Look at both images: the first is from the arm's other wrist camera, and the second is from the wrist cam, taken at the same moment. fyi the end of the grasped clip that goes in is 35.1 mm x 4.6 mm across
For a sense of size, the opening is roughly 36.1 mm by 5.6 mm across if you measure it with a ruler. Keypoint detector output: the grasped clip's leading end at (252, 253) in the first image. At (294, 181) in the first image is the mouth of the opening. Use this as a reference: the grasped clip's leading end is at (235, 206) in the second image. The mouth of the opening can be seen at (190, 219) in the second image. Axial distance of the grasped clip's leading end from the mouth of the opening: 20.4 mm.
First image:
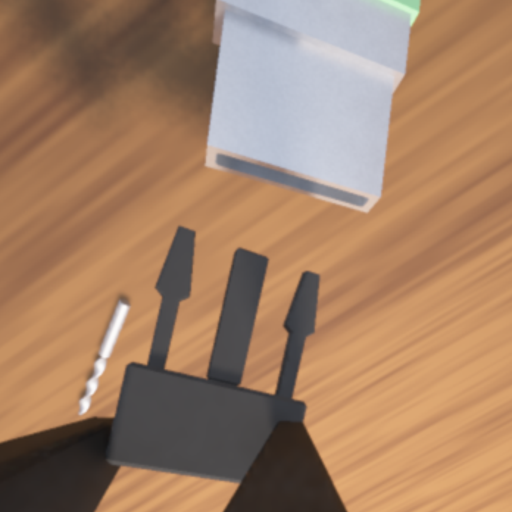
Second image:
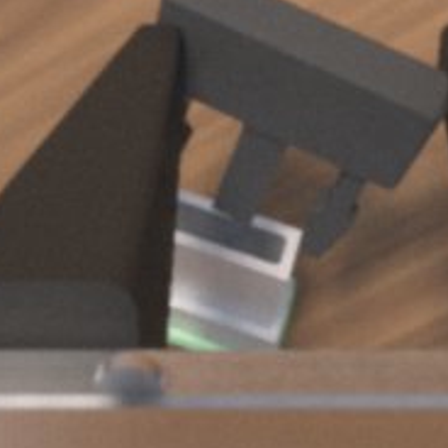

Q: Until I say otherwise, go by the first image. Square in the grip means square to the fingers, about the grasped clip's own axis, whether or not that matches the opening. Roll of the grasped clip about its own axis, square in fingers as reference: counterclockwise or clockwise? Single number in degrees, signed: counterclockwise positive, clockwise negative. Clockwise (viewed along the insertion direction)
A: -22

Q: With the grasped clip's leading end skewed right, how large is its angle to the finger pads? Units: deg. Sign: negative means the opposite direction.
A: +11

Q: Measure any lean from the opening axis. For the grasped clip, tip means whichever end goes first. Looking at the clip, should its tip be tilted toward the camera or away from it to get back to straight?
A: away

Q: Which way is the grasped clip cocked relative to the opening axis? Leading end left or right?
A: right

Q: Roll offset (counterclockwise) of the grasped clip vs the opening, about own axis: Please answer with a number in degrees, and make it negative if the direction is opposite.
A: -5

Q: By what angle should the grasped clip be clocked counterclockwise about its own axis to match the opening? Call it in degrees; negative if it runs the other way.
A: +5

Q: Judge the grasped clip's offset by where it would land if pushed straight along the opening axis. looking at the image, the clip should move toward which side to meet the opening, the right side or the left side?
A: the right side

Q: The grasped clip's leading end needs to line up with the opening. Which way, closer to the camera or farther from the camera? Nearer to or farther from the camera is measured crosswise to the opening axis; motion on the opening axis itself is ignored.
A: farther

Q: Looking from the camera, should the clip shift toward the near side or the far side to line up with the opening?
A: Far side
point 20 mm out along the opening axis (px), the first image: (284, 264)
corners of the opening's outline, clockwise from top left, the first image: (216, 152), (370, 198), (362, 207), (214, 164)
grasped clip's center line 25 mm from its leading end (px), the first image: (227, 362)
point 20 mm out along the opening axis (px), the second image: (195, 175)
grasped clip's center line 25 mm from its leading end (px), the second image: (267, 131)
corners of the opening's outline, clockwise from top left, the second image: (104, 174), (288, 237), (280, 266), (92, 201)
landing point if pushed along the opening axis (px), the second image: (226, 249)
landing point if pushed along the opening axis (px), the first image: (263, 165)

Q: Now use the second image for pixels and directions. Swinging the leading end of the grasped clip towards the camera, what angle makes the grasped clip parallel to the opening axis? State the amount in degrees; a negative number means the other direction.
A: -5

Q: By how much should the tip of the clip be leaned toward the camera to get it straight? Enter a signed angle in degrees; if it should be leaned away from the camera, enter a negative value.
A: -5°
